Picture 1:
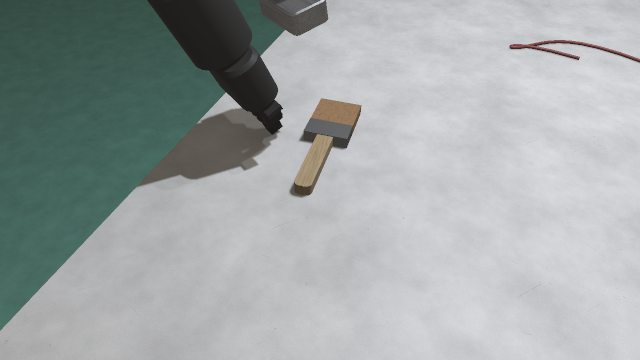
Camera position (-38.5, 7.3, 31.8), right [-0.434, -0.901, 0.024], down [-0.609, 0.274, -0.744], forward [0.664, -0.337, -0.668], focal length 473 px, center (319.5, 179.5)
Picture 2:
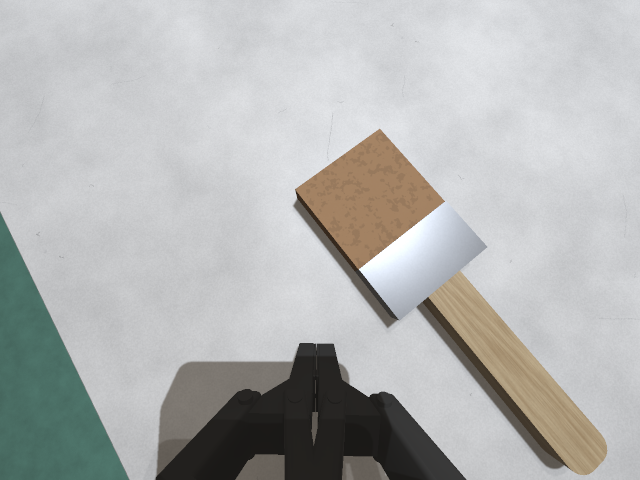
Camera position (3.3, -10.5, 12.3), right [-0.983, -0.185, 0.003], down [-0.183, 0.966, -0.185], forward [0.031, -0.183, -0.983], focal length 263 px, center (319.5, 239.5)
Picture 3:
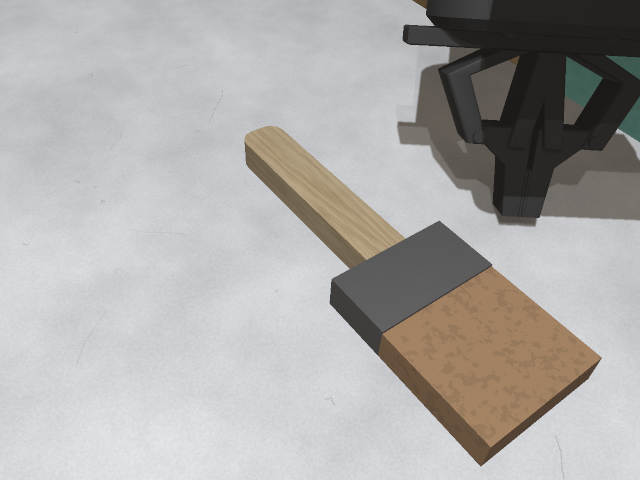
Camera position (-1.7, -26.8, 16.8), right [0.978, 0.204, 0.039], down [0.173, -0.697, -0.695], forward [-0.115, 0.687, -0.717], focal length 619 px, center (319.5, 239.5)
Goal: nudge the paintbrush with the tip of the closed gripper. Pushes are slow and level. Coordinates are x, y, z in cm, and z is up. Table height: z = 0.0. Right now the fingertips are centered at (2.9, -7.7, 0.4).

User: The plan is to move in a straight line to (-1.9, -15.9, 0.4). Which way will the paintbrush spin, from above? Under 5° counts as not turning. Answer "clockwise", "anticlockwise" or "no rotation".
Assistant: clockwise
